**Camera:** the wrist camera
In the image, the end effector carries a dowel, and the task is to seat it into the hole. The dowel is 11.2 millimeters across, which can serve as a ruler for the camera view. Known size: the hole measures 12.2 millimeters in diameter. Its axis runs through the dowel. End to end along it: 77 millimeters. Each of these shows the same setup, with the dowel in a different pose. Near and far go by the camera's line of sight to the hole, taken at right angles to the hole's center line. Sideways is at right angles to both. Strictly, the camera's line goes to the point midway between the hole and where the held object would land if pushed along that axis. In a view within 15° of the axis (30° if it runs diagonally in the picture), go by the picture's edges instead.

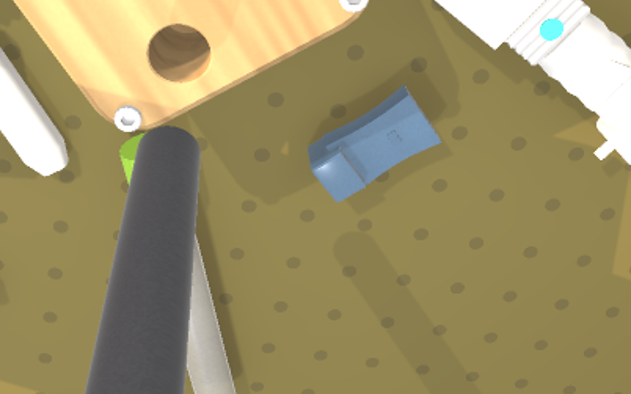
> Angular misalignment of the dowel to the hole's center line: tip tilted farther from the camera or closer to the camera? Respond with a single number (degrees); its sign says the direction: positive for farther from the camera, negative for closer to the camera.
0
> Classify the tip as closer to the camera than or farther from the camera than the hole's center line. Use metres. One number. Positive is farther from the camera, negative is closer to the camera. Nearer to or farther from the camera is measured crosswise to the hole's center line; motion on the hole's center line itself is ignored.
+0.0098
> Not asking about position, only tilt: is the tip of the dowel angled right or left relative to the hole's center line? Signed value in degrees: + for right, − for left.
0
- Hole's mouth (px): (179, 55)
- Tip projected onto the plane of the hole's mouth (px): (176, 100)
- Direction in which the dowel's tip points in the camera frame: [-0.03, -0.47, 0.88]

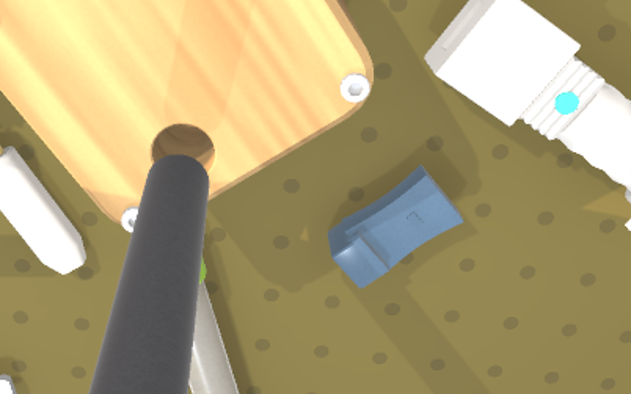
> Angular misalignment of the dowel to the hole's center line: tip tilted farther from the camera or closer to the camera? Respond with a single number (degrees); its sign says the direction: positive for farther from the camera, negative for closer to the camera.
0
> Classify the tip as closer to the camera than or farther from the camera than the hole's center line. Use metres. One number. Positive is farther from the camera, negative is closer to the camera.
0.0000
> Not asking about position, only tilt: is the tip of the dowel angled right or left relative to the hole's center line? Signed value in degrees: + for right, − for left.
0
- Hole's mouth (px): (183, 154)
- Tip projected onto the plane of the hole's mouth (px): (183, 154)
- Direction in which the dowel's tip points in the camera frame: [-0.01, -0.39, 0.92]

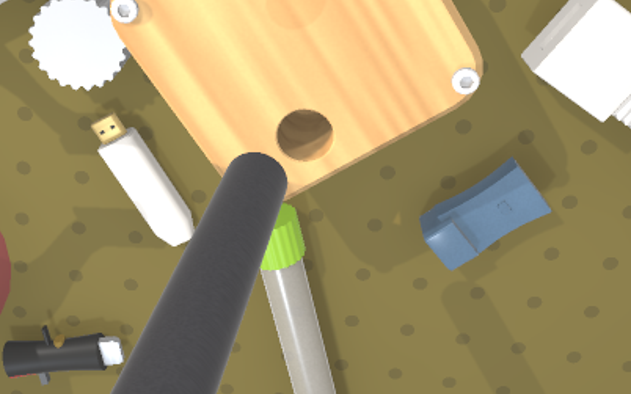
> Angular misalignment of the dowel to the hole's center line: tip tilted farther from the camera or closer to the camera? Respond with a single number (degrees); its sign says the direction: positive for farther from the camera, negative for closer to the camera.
-1
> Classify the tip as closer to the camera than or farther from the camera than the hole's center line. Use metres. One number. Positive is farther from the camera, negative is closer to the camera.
-0.0043
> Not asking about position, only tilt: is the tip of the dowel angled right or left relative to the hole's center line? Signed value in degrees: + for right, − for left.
+7
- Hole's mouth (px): (305, 136)
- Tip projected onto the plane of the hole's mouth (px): (267, 114)
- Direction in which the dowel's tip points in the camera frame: [0.20, -0.40, 0.90]

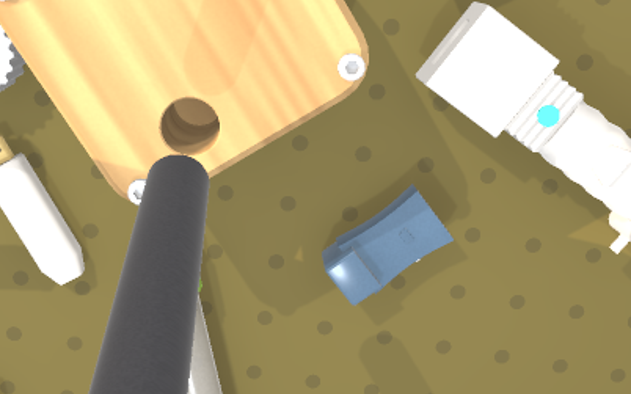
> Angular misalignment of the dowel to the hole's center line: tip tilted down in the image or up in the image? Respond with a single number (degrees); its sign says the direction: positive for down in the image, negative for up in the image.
-9
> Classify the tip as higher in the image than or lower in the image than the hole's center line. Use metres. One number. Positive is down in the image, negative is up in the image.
+0.0045
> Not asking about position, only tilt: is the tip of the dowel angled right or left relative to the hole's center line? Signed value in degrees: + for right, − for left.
0
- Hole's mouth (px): (190, 127)
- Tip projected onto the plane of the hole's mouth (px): (188, 148)
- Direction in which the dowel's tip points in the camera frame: [-0.01, -0.39, 0.92]

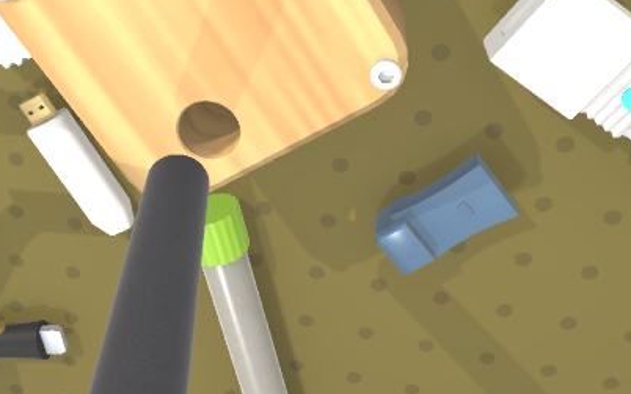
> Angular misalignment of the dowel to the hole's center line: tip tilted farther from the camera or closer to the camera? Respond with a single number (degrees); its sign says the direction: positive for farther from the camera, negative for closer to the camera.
+6
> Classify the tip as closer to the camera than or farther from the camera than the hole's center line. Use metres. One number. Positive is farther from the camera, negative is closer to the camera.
+0.0051
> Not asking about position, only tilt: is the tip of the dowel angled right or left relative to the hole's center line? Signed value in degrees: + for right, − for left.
-7
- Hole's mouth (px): (208, 131)
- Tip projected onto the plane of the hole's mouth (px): (192, 150)
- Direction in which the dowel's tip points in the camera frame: [-0.01, -0.39, 0.92]
